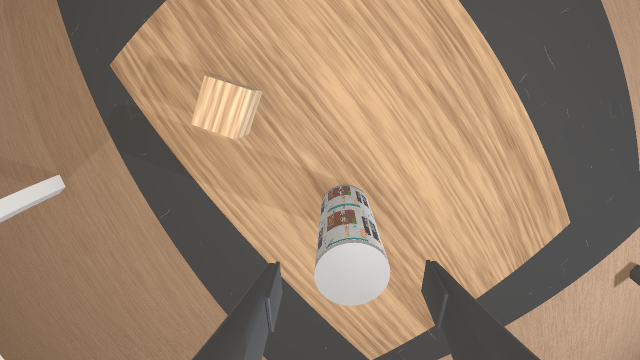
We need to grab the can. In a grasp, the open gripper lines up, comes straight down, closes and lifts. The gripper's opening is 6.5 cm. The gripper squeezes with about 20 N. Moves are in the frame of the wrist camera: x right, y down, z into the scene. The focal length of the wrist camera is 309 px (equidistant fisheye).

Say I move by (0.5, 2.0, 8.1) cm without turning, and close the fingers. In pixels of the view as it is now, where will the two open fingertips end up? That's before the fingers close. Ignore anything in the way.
(302, 269) and (392, 268)

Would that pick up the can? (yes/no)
yes

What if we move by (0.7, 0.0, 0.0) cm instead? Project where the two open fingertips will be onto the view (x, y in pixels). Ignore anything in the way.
(296, 277) and (436, 274)

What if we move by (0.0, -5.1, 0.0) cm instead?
(280, 165) and (426, 165)

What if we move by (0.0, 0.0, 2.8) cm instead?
(287, 261) and (407, 260)

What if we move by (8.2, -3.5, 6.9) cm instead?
(414, 192) and (495, 191)

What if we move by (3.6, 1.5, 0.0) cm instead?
(358, 308) and (485, 298)

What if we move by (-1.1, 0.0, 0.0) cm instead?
(256, 276) and (400, 277)

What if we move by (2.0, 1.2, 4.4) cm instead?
(324, 274) and (429, 271)

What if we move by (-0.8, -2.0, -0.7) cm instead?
(259, 237) and (412, 237)
